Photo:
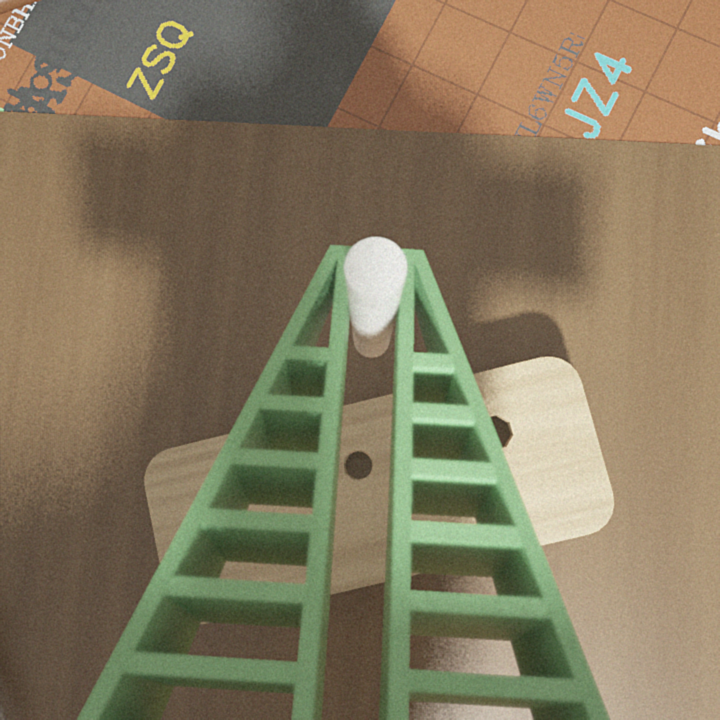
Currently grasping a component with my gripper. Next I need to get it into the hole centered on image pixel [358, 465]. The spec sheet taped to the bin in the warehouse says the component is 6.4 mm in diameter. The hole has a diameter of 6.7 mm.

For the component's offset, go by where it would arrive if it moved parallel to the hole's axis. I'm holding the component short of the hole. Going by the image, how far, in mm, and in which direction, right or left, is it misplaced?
5.5 mm, right
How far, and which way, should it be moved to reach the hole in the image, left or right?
5.5 mm left
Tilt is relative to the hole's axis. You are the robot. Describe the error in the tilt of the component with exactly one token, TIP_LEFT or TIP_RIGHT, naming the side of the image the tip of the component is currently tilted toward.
TIP_LEFT
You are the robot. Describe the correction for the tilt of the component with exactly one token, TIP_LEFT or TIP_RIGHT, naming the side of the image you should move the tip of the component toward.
TIP_RIGHT
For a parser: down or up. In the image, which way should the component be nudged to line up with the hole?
down
